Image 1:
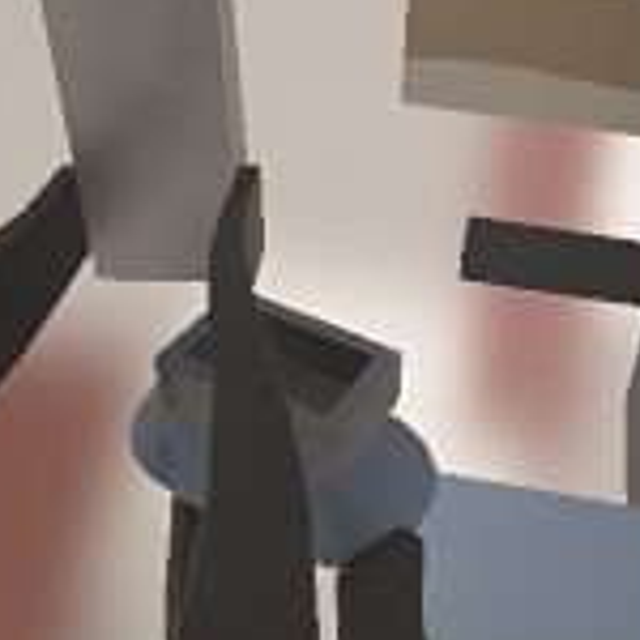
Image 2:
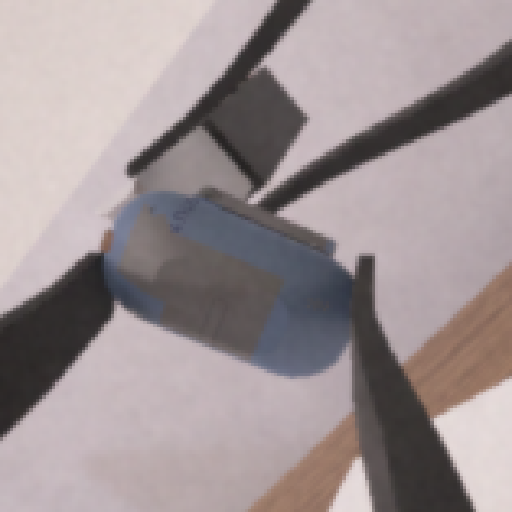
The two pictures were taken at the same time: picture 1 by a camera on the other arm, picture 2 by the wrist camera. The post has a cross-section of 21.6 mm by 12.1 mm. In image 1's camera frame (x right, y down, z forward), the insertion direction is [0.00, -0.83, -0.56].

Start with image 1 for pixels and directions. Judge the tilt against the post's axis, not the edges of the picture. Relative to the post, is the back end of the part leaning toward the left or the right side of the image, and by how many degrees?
Toward the left side, 3 degrees
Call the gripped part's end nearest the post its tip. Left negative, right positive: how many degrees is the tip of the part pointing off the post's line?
3°
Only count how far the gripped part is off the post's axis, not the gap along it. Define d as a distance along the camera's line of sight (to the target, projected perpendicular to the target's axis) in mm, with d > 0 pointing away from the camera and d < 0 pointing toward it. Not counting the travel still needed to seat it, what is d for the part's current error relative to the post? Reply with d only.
-19
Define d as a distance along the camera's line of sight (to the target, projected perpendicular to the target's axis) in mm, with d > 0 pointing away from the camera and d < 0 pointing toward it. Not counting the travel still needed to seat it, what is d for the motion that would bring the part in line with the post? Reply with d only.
19
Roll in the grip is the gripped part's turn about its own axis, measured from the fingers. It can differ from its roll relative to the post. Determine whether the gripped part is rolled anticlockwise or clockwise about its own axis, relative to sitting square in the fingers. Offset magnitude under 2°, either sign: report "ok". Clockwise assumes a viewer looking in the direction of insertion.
clockwise
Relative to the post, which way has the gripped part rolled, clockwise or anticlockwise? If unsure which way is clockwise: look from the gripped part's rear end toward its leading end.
anticlockwise
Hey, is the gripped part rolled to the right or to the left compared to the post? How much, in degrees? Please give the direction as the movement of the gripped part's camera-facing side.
left, 28°
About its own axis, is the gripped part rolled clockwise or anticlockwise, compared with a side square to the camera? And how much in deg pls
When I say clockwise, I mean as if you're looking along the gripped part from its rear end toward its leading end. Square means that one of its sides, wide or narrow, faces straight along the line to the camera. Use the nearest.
anticlockwise, 34°
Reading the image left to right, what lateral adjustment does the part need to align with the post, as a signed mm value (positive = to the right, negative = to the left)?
-13 mm
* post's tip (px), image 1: [179, 264]
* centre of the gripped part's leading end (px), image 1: [279, 355]
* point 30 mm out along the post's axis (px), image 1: [199, 408]
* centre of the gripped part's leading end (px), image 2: [255, 255]
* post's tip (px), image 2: [148, 235]
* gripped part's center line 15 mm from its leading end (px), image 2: [238, 279]
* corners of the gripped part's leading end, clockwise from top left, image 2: [204, 182], [339, 241], [303, 323], [172, 268]
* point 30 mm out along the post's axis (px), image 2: [96, 290]
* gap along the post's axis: 4 mm
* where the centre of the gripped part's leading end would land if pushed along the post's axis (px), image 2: [258, 249]
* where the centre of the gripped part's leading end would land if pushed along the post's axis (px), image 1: [278, 335]
